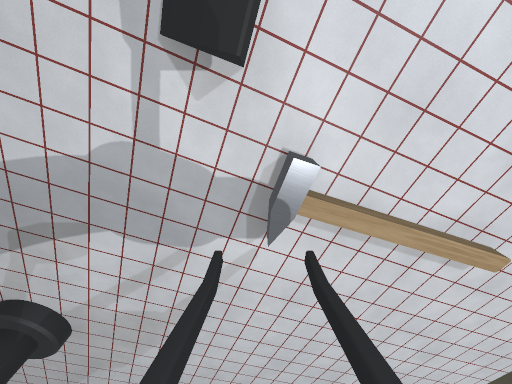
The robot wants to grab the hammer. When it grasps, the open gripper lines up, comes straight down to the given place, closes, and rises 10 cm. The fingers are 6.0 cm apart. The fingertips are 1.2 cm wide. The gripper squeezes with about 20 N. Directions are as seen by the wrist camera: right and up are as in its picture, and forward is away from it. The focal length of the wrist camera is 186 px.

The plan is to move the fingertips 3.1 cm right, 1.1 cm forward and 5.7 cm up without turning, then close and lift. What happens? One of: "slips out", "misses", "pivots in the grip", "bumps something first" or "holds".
holds
